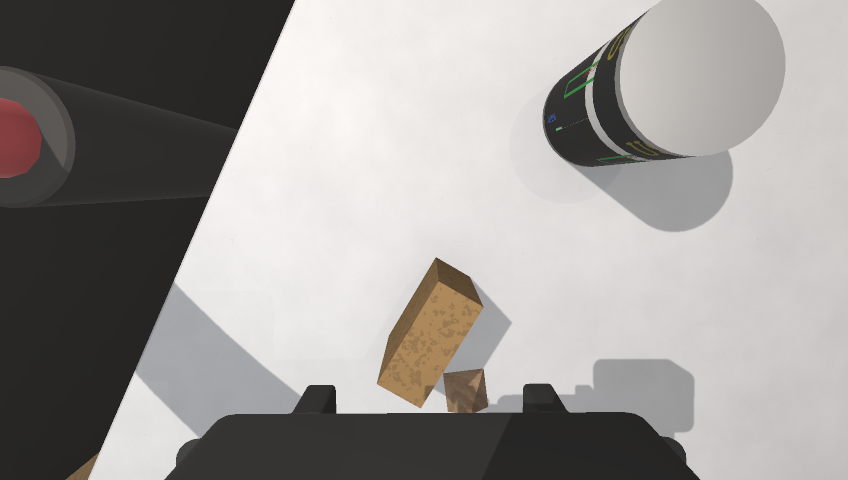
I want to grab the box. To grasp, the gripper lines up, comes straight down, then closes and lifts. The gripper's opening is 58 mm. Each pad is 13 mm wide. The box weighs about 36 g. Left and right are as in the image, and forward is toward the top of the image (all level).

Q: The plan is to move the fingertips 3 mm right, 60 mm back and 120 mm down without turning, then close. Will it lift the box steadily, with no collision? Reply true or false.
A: false
